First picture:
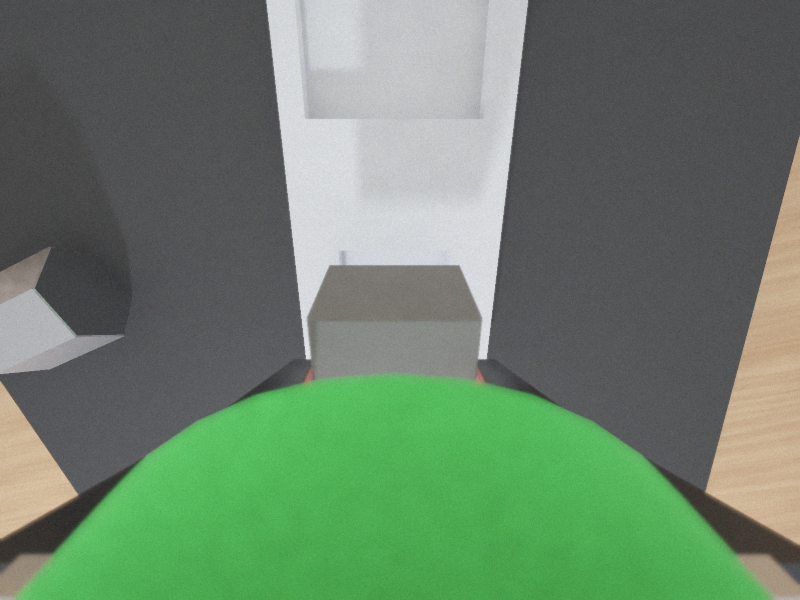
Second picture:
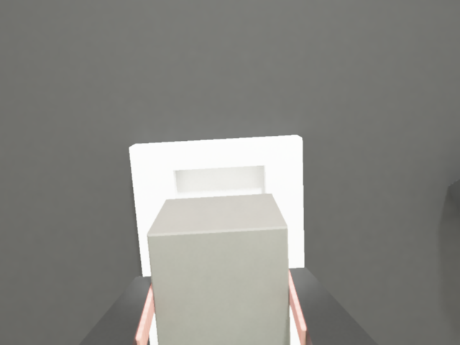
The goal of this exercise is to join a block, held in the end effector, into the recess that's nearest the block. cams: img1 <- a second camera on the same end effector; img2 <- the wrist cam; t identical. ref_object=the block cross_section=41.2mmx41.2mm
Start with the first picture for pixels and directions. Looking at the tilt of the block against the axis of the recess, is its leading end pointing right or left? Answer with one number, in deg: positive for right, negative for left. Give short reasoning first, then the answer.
Leading end at (394, 322)
30 mm back along its center line: (394, 372)
If it were straight, that would be at (394, 372)
The difference has a component of 0.0 px left
At about 3.66 px/mm, that's 0.0 / 3.66 = 0.0 mm
Its tail end leans asin(0.0 / 30) = 0° that way
Answer: 0

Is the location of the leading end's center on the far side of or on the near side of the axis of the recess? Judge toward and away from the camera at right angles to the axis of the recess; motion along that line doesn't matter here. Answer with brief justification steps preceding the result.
The first picture: leading end at (394, 322), recess at (394, 301)
The second picture: leading end at (222, 245), recess at (221, 211)
Let g be the gap along the axis, d the offset away from the first picture's camera, and s the offset to the right in the first picture
s ≈ 0.1 mm
In the first picture it looks 7.1 mm out along the axis: 0.41 g + 0.91 d = 7.1
In the second picture it looks 13.3 mm out along the axis: 0.3 g - 0.95 d + 0.07 s = 13.3
Solving: g = 28.4 mm, d = -5.0 mm
Answer: near side

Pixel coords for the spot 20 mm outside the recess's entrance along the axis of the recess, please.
(394, 324)

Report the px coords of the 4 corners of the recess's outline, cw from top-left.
(338, 250), (449, 250), (444, 346), (344, 346)

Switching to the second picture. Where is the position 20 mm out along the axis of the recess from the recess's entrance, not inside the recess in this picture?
(221, 226)

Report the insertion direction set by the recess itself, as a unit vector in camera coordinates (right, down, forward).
[-0.02, -0.20, 0.98]

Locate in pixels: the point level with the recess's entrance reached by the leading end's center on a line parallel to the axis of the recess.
(222, 221)

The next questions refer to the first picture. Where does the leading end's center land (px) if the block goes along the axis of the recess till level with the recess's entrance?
(394, 290)
